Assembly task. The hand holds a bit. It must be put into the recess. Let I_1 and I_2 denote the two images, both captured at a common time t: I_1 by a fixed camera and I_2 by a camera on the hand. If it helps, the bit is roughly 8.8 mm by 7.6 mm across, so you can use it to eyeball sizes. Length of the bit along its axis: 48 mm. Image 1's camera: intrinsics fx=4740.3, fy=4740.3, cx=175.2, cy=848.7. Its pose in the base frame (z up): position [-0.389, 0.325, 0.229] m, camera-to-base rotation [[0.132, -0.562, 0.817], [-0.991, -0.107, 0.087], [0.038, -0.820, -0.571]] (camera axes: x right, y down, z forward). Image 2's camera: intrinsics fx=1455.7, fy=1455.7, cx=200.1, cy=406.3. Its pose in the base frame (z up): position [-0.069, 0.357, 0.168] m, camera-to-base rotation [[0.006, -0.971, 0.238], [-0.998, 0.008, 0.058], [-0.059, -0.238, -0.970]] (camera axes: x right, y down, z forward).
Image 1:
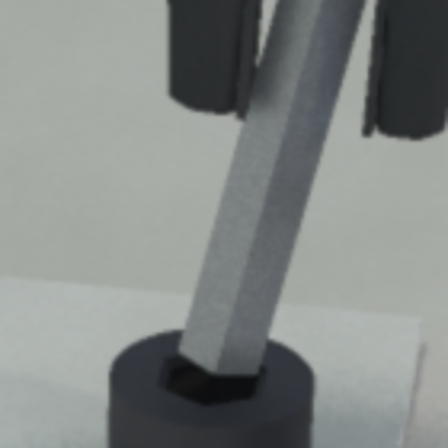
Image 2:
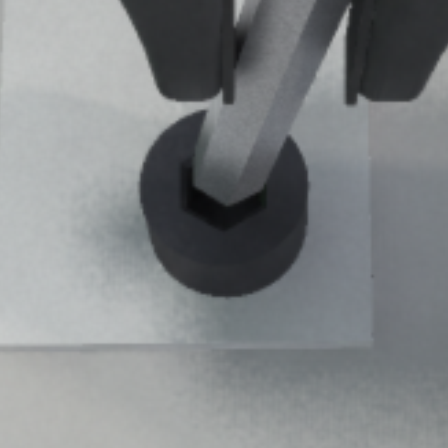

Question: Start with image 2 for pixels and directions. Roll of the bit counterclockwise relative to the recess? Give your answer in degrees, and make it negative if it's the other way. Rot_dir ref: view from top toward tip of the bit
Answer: -1

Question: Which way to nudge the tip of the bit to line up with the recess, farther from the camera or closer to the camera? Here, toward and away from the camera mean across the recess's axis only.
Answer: Closer

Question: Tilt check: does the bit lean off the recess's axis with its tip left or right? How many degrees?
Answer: 12° left

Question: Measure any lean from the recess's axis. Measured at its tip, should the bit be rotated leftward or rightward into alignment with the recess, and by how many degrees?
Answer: Rightward, 12°
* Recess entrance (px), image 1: (212, 377)
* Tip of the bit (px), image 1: (219, 356)
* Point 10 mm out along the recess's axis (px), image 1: (217, 281)
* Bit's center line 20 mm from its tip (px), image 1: (273, 168)
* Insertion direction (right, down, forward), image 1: [-0.04, 0.82, 0.57]
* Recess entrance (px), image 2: (223, 185)
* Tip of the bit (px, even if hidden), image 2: (227, 171)
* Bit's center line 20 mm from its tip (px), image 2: (259, 90)
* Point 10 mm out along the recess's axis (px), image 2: (219, 148)
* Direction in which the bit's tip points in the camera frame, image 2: [-0.14, 0.24, 0.96]
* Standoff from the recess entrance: 0.0018 m
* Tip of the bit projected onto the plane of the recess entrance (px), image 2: (227, 178)
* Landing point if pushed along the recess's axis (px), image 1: (218, 373)
